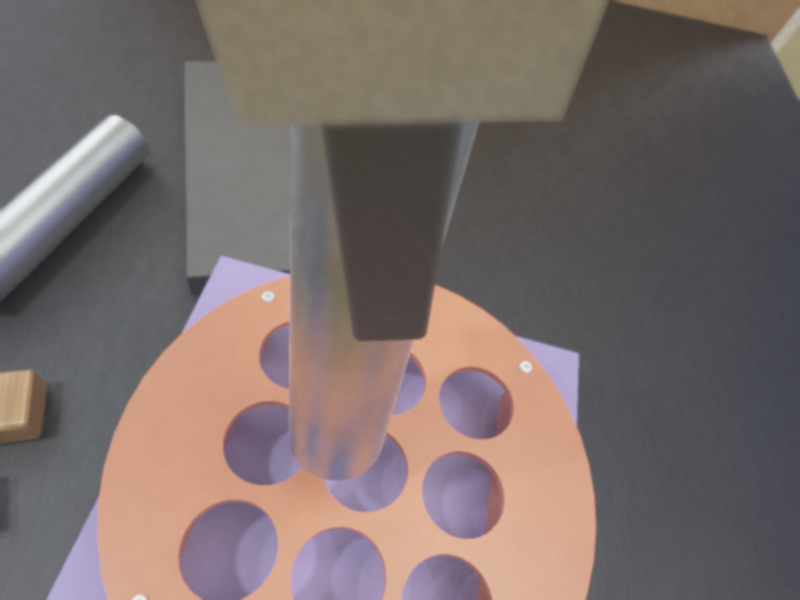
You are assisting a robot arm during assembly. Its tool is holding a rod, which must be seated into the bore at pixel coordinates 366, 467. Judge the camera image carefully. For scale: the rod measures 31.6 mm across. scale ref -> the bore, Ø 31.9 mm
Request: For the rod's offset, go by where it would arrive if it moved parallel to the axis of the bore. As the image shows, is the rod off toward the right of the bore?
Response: No
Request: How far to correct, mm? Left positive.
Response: -13 mm
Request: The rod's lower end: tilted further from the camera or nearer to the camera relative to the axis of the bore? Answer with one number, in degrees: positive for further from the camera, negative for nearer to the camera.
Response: -7
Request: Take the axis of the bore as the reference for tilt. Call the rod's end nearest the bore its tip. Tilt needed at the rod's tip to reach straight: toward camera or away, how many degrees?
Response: Away, 7°
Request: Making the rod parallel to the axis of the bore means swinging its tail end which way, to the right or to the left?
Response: Right
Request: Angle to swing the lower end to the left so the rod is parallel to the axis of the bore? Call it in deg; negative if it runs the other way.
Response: 3
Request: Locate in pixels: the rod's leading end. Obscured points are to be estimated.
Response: (336, 434)
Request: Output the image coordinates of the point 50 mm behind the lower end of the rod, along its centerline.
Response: (349, 348)
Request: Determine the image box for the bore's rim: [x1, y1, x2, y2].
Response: [323, 426, 408, 512]
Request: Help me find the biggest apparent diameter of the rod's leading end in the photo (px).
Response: 95 px
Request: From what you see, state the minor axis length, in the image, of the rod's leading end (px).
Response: 87 px
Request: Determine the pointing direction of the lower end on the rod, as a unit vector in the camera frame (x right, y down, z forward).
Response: [-0.16, 0.64, 0.75]
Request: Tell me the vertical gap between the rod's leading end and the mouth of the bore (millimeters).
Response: 25 mm
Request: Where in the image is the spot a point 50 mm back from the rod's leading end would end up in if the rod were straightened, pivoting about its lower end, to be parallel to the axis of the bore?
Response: (350, 370)
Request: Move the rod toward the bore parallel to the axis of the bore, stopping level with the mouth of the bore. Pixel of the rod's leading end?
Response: (331, 456)
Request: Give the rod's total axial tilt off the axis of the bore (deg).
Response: 8 degrees
